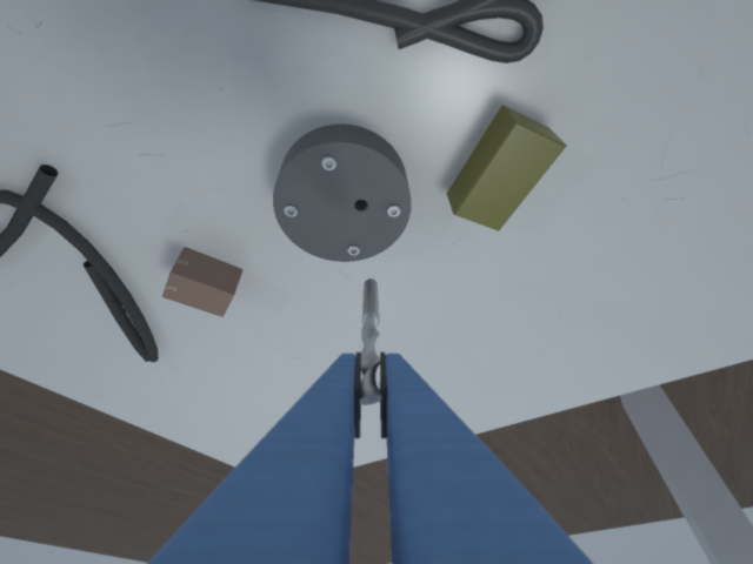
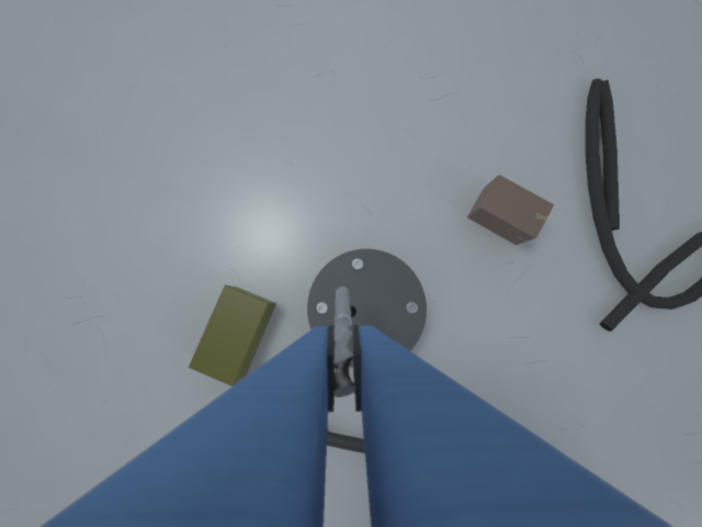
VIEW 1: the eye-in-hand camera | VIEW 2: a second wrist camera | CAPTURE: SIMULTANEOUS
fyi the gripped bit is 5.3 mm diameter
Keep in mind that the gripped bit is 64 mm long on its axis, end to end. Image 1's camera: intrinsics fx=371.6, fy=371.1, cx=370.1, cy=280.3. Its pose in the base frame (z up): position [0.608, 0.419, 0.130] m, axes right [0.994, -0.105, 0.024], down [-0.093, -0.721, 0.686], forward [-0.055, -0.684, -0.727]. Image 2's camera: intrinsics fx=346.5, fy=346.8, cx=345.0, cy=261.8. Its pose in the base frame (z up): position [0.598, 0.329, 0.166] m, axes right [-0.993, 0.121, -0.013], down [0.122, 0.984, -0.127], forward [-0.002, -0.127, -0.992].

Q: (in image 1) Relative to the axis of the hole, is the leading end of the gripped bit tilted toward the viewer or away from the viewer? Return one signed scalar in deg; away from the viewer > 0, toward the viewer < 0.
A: 21

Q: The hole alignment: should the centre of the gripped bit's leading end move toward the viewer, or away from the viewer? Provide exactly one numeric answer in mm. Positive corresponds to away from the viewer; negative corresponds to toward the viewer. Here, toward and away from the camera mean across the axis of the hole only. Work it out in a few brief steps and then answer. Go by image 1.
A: Leading end at [370, 284], hole at [360, 205]
Gap along the axis ≈ 41.9 mm
Pushed straight in, it lands at [368, 220]
Its miss has a component of 15.3 px away from the viewer
Scale that way ≈ 1.9 px/mm
Offset = 15.3 / 1.9 = 8.1 mm
Answer: -8.1

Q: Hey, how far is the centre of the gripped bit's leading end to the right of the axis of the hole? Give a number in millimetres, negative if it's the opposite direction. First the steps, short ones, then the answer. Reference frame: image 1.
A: Leading end at [370, 284], hole at [360, 205]
Gap along the axis ≈ 41.9 mm
Pushed straight in, it lands at [368, 220]
Its miss has a component of 7.1 px to the right
Scale that way ≈ 2.23 px/mm
Offset = 7.1 / 2.23 = 3.2 mm
Answer: 3.2

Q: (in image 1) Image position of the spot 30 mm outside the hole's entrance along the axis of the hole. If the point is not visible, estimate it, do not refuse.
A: [361, 248]

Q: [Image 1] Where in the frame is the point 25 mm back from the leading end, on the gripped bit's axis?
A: [370, 315]

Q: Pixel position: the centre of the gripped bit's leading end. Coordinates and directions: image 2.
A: [342, 292]

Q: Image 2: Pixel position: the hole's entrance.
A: [350, 311]

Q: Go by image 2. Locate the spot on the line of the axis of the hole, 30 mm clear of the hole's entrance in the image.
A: [351, 312]

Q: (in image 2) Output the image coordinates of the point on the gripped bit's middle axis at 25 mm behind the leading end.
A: [342, 318]

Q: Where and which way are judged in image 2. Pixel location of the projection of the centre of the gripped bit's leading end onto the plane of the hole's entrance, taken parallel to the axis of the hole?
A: [344, 295]

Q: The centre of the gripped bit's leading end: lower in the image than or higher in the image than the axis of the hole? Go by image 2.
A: higher

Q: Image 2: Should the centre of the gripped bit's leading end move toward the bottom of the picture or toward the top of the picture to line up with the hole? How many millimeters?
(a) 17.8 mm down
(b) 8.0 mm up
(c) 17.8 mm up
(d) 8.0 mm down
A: d
